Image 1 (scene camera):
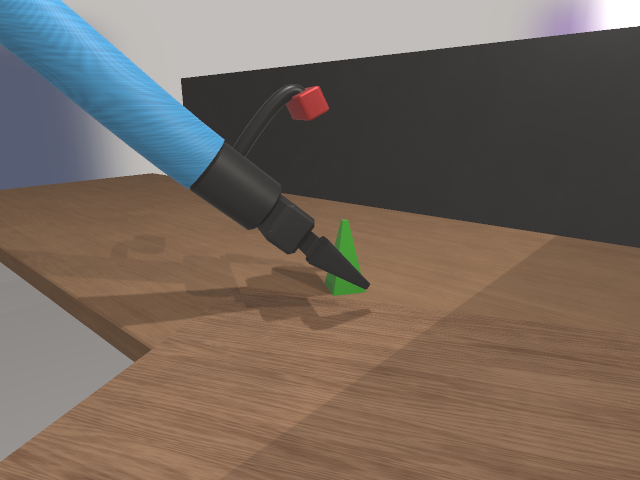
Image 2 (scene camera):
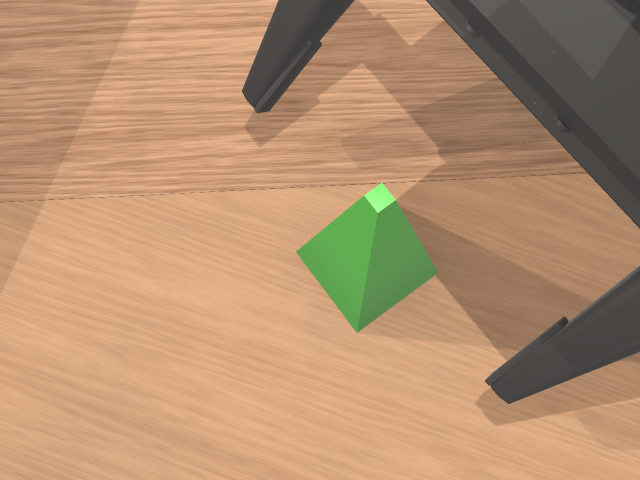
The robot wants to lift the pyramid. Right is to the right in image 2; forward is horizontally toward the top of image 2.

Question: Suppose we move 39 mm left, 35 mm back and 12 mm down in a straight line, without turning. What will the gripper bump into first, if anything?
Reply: The pyramid
